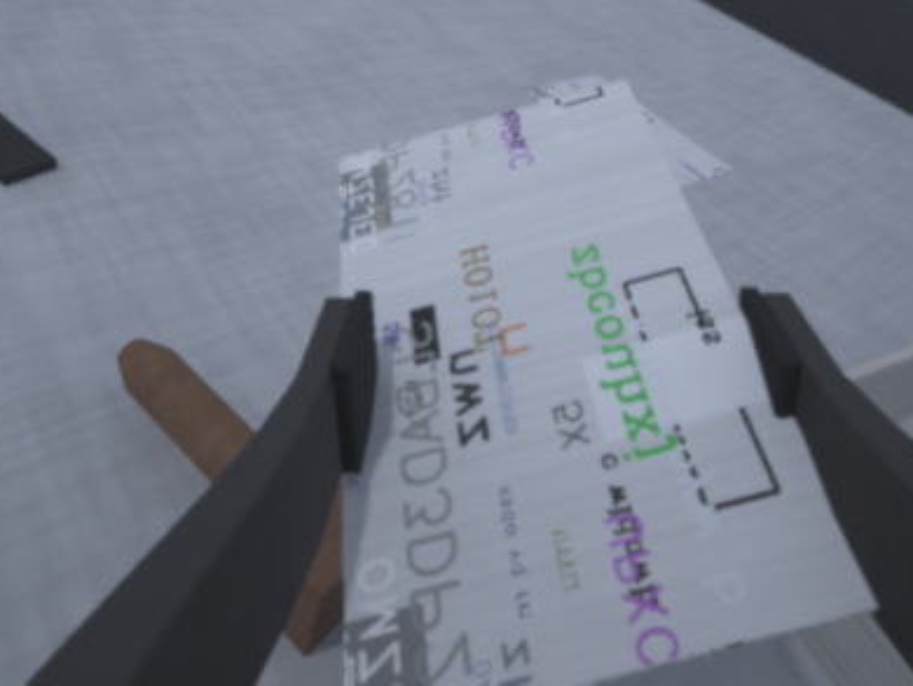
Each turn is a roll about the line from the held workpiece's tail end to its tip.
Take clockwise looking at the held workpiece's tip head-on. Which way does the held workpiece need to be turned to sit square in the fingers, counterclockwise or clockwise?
counterclockwise
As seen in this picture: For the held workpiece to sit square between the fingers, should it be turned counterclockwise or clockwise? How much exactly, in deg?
12° clockwise
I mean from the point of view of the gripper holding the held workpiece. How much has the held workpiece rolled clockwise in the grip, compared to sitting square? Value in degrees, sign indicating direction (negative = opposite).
-12
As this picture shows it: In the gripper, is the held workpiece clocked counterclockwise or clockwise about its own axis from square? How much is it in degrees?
12° counterclockwise
